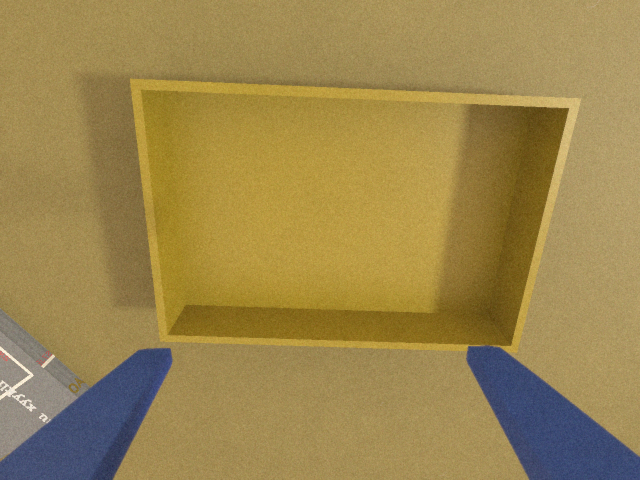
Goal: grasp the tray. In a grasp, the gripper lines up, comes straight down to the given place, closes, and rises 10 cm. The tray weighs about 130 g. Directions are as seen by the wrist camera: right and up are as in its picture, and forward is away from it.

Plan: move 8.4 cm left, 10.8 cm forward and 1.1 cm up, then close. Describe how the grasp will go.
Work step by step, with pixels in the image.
Open fingertips: (86, 274) and (229, 273)
Their height above the table: 1.9 cm
Way in: clear.
The fingers overlap it by 1.5 cm from their tips.
Width at the pads: 0.4 cm
Once gripped, the pads press on it head-on.
Weight: about 130 g
Center of mass: (344, 217), 9.5 cm horizontally from the middle of where it's gripped
The pads can hold that.
Answer: It's held firmly, and lifts cleanly.
